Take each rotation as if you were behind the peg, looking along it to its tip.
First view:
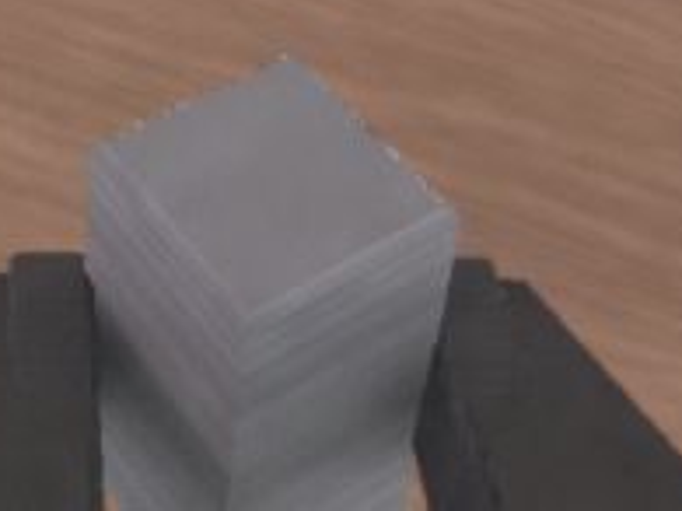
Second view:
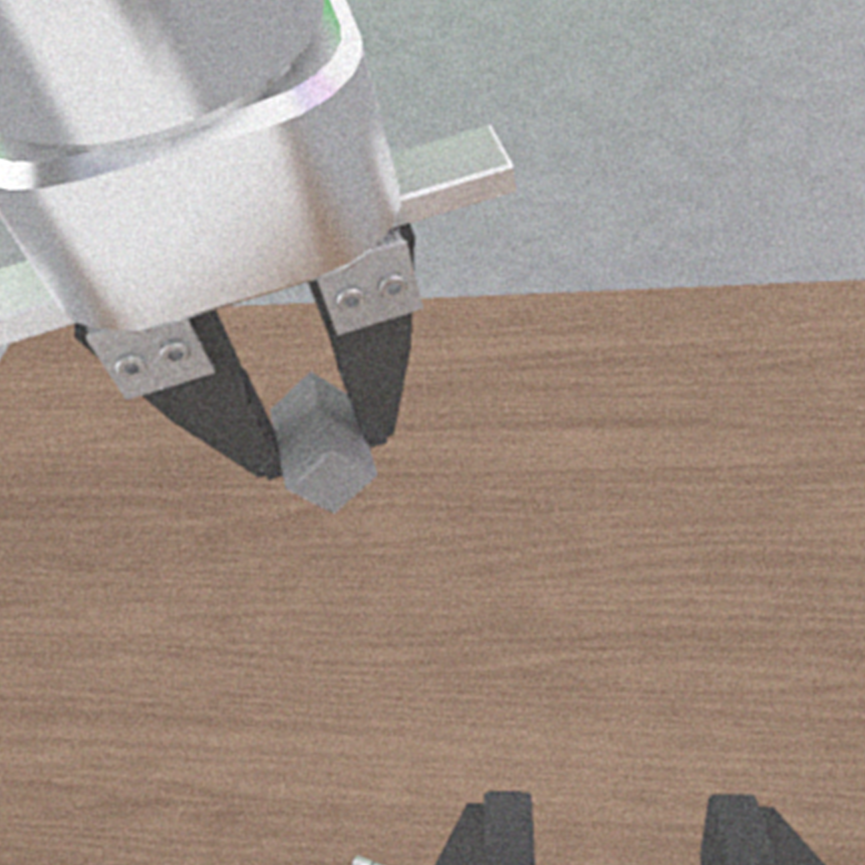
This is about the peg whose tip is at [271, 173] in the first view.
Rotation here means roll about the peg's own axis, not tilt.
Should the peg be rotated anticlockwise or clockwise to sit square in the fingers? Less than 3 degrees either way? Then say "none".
anticlockwise
